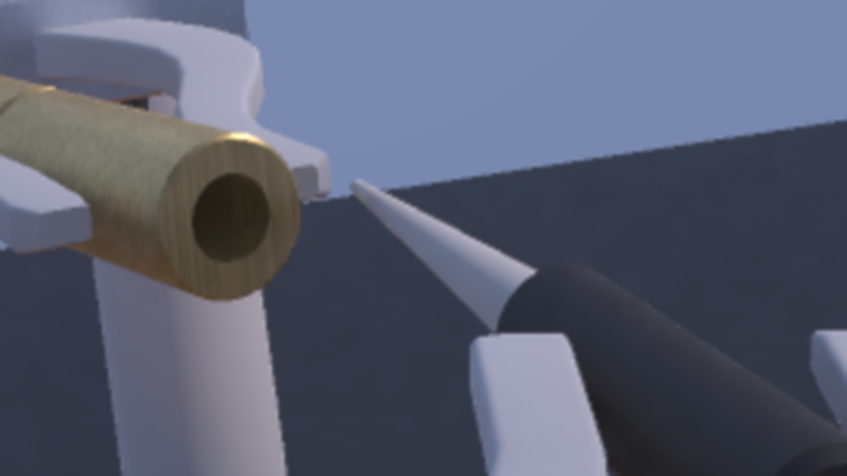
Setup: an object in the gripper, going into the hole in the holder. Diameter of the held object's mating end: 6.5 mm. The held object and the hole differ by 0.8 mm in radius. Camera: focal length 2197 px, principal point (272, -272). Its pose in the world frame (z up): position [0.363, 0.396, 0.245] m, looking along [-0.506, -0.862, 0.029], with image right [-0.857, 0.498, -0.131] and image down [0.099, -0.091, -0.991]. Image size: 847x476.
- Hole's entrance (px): (231, 218)
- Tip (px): (356, 186)
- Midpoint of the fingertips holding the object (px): (688, 353)
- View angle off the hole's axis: 31°
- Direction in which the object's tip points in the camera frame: [-0.35, -0.09, 0.93]
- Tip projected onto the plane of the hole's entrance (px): (345, 183)
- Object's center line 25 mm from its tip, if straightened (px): (521, 228)

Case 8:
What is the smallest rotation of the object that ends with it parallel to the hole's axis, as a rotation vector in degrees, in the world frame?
[6, 1, 10]

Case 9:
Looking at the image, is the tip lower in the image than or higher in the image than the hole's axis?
Higher

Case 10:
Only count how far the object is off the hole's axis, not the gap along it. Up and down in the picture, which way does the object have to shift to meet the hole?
Down

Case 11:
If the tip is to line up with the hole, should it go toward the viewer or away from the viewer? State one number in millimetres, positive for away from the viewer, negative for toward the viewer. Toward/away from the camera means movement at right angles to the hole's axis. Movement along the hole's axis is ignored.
-11

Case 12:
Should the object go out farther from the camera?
No

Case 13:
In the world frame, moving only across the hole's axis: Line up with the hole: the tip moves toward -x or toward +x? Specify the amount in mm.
12 mm +x

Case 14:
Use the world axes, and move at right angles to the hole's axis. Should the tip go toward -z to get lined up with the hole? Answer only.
Yes

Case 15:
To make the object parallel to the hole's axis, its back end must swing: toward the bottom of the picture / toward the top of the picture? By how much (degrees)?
10° up

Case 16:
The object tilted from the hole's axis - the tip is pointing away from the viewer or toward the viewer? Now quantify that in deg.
7° away

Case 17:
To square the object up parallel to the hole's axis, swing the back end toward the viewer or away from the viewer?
Away
